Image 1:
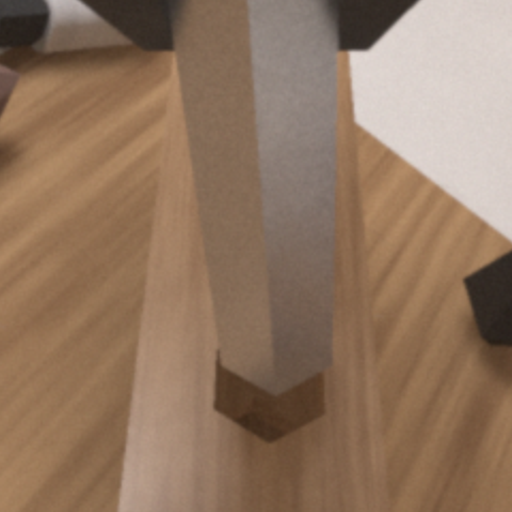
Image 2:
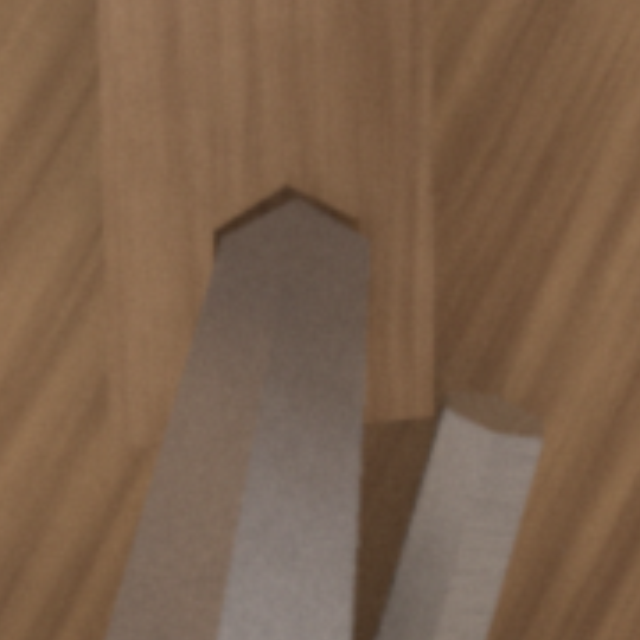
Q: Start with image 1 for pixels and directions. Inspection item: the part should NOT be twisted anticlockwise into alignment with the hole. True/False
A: False

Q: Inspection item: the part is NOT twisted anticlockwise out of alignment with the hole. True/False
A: True

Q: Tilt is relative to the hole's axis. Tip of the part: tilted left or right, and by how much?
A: Right by 8.6°

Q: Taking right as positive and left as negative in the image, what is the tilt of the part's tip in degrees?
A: 8.6°

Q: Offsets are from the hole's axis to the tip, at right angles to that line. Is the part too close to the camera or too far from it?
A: Too far

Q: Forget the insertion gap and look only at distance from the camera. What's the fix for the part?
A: Move it toward the camera.

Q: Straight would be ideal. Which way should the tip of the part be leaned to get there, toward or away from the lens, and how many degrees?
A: Toward the lens, 3.6°

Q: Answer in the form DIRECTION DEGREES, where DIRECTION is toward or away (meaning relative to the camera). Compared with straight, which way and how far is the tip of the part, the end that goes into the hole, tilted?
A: away 3.6

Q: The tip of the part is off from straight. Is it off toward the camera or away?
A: away
